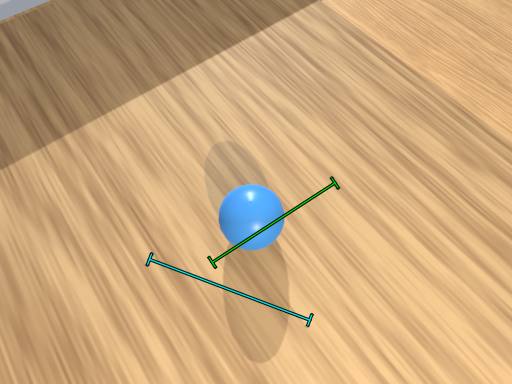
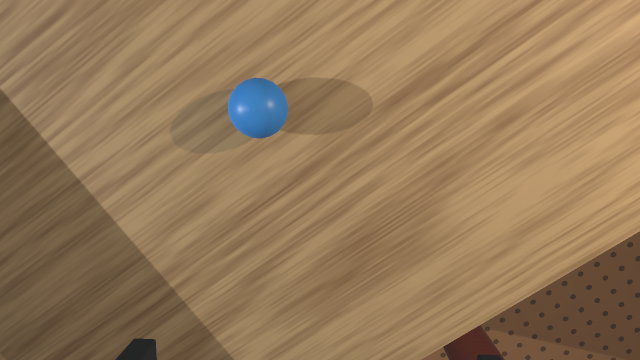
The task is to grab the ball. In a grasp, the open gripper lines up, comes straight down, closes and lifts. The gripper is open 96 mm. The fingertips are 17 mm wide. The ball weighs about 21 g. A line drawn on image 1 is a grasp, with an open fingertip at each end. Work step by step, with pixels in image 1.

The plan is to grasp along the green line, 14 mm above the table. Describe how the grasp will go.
Open fingertips: (212, 262) and (334, 183)
Way in: clear.
The fingers overlap it by 27 mm from their tips.
Width at the pads: 39 mm
Once gripped, the pads press on it head-on.
Weight: about 21 g
Center of mass: (251, 216), 9 mm horizontally from the middle of where it's gripped
The pads can hold that.
Answer: It's held firmly, and lifts cleanly.
